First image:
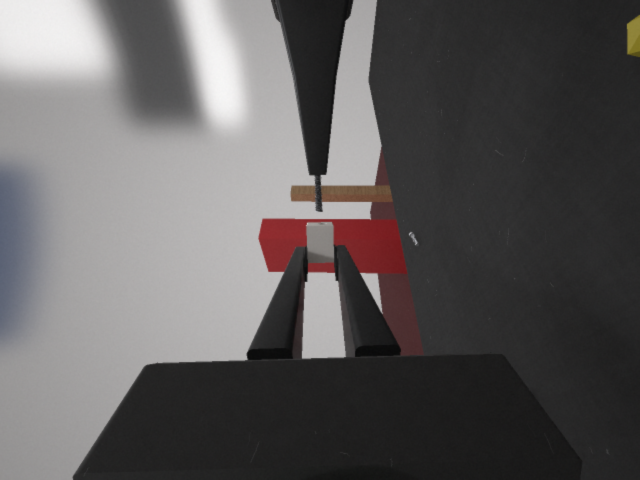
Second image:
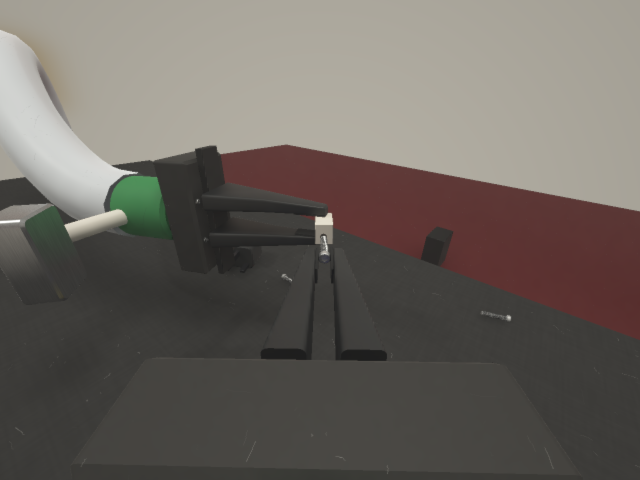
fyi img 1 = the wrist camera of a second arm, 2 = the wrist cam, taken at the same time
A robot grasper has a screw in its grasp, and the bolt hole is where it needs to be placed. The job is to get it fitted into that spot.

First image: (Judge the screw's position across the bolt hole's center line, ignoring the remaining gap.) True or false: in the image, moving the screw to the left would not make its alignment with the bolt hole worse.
False

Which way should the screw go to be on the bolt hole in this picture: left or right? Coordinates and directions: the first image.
right

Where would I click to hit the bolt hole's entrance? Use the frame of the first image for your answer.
(322, 223)

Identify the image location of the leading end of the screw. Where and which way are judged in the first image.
(319, 211)

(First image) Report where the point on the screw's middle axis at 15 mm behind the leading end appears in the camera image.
(318, 187)

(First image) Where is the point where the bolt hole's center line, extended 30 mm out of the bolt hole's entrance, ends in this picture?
(321, 174)

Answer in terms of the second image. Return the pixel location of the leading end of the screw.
(323, 238)

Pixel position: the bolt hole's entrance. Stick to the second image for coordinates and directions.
(323, 236)

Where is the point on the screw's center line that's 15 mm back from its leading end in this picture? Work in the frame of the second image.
(324, 248)

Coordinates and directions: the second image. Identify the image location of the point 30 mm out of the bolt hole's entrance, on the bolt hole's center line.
(324, 256)

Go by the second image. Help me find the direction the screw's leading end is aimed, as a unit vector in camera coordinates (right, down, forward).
[0.00, -0.44, 0.90]

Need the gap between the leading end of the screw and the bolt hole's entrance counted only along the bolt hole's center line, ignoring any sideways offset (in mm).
7.6

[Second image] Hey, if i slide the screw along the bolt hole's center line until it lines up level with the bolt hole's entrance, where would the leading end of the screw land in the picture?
(323, 234)

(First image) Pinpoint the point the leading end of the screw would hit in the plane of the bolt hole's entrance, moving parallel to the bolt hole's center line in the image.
(319, 223)
